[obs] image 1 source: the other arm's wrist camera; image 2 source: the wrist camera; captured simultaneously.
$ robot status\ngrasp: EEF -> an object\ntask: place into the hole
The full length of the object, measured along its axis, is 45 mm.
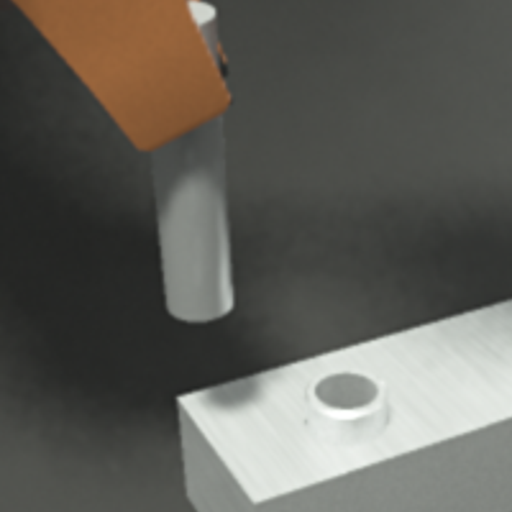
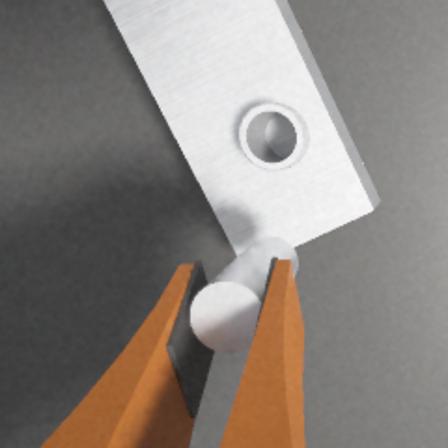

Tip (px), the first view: [200, 302]
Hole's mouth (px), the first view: [346, 390]
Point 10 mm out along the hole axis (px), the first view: [346, 340]
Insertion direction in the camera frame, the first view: [0.03, 0.82, 0.57]
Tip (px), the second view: [271, 262]
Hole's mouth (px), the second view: [271, 137]
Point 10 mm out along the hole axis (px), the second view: [261, 138]
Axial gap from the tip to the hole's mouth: 19.6 mm
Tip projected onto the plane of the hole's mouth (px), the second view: [289, 247]
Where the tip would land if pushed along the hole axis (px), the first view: [208, 404]
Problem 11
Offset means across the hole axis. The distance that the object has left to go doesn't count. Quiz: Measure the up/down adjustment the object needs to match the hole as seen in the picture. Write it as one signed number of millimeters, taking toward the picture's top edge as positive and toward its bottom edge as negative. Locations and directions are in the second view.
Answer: +23.1 mm
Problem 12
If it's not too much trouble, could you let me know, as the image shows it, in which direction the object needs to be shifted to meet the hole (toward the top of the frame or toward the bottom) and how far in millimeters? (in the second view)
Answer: Toward the top of the frame, 23.1 mm
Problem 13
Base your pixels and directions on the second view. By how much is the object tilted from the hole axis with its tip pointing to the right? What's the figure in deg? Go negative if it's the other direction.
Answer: -3
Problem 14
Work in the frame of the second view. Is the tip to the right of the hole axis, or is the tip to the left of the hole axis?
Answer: Right
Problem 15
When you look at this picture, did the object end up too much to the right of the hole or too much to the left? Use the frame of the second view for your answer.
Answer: right
